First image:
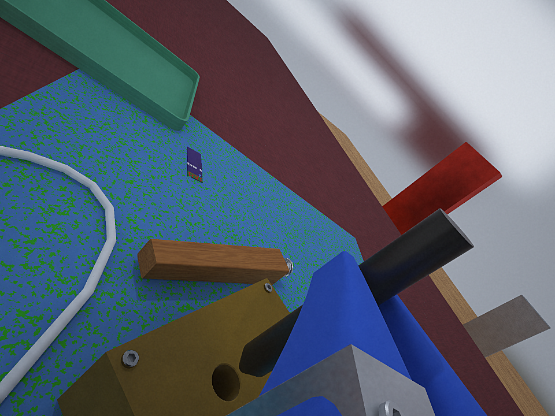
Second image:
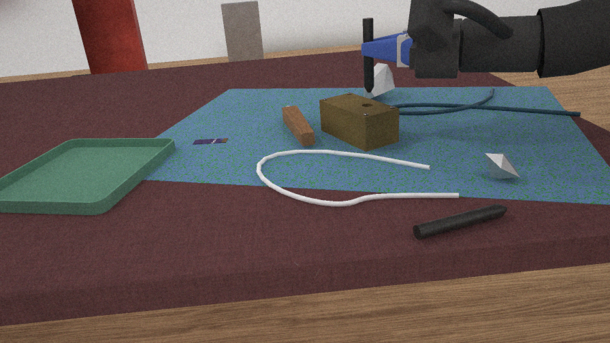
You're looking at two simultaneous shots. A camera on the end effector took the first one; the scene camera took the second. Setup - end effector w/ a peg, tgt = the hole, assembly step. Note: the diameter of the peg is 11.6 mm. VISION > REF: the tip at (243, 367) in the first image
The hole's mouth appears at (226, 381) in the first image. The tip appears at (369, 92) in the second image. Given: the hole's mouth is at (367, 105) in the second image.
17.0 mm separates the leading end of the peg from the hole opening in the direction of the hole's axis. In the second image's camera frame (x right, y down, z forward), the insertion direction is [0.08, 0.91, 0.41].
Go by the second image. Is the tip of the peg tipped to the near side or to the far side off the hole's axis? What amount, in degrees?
0 degrees

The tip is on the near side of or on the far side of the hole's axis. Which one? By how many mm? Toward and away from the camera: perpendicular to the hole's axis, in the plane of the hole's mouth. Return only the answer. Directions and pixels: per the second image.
Near side, 5.6 mm

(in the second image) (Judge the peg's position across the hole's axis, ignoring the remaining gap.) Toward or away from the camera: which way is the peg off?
Toward the camera
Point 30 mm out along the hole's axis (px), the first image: (278, 348)
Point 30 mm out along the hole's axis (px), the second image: (367, 80)
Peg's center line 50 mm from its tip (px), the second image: (368, 48)
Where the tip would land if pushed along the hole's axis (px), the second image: (369, 106)
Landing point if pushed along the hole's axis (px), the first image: (214, 386)

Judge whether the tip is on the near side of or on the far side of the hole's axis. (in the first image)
Near side

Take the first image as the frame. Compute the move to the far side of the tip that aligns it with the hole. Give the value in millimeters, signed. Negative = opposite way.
5.9
